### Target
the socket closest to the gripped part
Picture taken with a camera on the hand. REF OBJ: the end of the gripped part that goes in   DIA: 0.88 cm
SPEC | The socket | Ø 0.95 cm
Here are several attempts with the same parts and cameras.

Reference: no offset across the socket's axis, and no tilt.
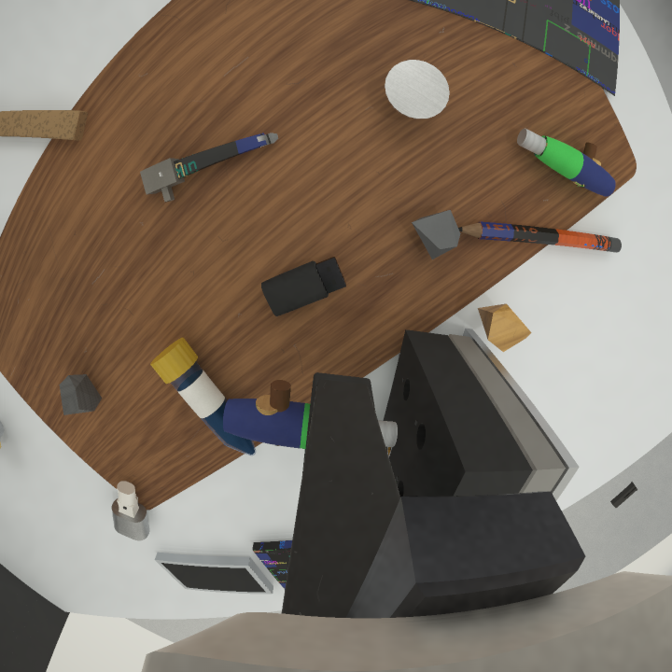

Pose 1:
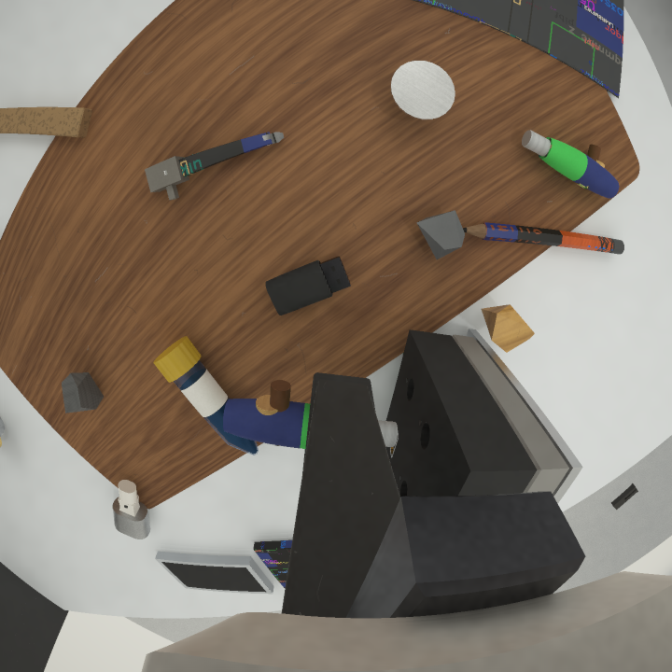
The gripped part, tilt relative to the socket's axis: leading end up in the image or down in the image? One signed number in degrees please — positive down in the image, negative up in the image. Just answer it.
0
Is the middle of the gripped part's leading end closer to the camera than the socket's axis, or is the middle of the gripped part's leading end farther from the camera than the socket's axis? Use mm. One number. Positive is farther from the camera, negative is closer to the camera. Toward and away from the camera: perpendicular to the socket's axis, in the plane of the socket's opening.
0
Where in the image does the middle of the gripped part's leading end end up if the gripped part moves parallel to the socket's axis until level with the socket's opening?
[424, 436]

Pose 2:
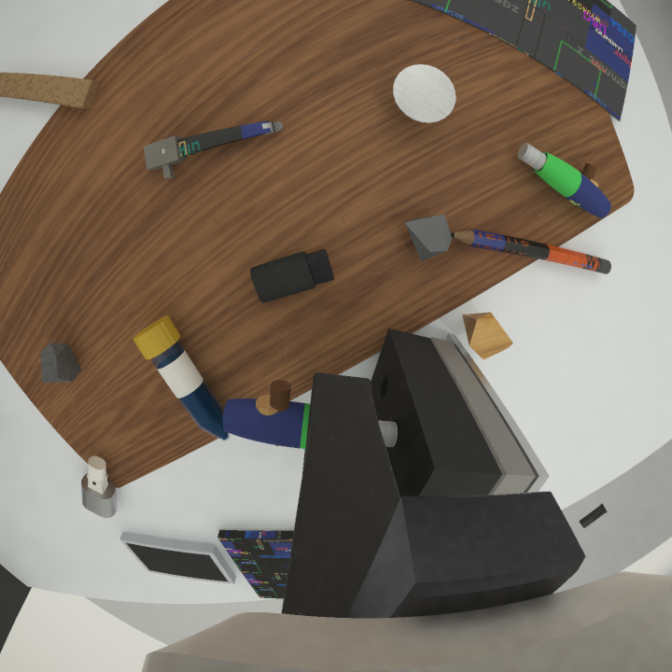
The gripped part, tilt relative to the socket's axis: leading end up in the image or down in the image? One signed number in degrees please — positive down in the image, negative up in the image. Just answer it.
-5
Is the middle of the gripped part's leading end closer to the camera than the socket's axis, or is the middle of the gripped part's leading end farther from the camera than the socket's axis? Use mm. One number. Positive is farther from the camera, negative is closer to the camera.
-2
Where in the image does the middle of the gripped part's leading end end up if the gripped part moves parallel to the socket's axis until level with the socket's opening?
[395, 434]

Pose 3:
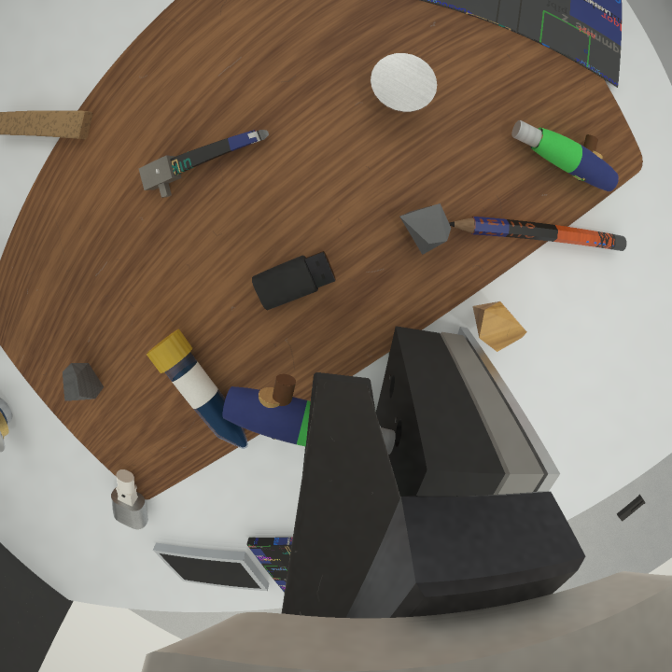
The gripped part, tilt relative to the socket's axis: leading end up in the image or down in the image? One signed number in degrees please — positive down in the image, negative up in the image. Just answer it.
5
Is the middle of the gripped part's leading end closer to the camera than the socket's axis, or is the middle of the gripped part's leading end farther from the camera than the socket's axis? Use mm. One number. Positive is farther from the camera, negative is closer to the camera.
3
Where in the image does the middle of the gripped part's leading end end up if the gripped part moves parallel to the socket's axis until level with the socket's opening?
[395, 443]

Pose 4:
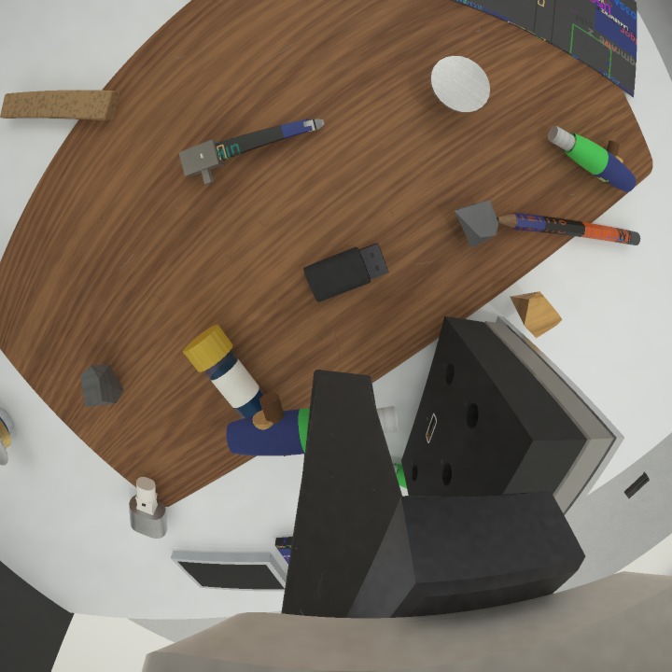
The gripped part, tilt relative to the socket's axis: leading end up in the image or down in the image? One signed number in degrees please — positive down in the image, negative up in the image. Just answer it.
-14
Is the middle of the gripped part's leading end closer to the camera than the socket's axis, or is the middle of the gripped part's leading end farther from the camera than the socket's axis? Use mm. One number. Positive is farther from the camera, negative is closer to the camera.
-1
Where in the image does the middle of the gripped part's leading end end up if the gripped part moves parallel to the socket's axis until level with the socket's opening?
[473, 423]

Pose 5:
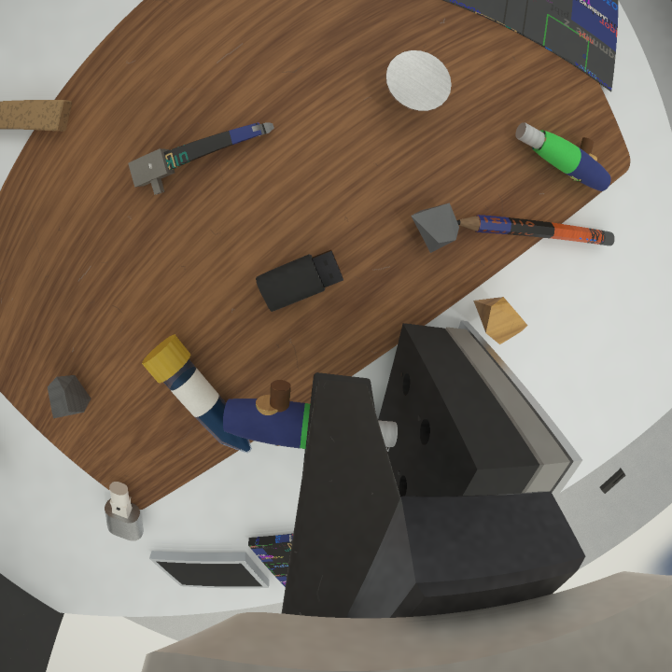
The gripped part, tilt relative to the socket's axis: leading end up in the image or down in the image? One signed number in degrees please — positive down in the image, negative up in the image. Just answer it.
2
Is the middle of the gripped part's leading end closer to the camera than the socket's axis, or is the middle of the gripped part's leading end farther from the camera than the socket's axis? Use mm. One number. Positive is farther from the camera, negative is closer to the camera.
1
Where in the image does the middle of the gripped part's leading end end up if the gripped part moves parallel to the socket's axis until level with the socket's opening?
[423, 435]

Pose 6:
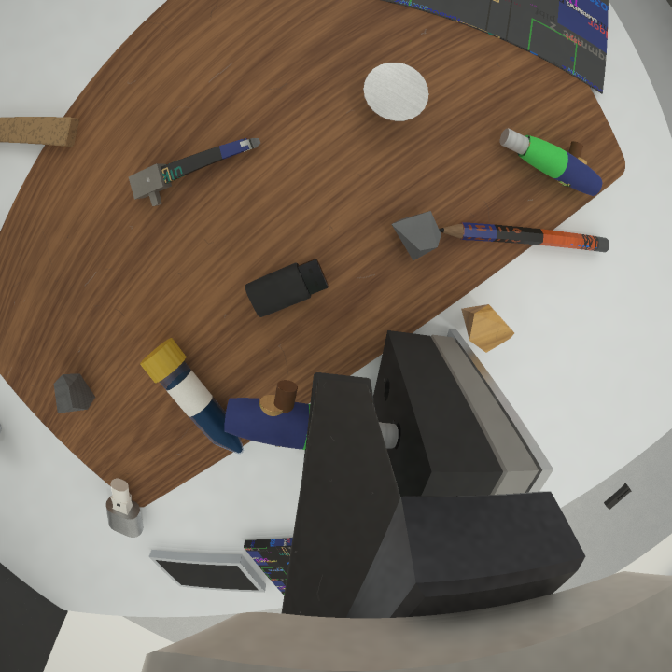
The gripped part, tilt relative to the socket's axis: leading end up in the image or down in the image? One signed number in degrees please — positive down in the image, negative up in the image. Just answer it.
1
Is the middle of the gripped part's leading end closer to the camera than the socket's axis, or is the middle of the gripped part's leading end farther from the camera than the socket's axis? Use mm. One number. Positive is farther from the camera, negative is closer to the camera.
0
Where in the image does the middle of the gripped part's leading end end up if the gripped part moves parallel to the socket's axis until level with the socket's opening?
[397, 436]

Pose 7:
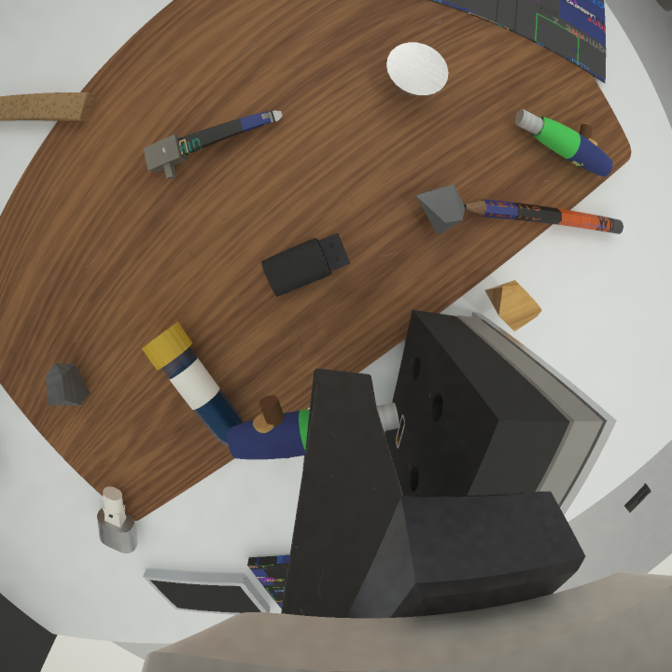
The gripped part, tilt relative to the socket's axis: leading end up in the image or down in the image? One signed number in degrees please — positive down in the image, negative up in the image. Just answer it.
-17
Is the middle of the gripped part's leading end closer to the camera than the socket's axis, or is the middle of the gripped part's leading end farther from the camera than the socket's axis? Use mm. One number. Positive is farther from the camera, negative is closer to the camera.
9
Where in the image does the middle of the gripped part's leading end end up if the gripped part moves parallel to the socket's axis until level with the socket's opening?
[426, 417]
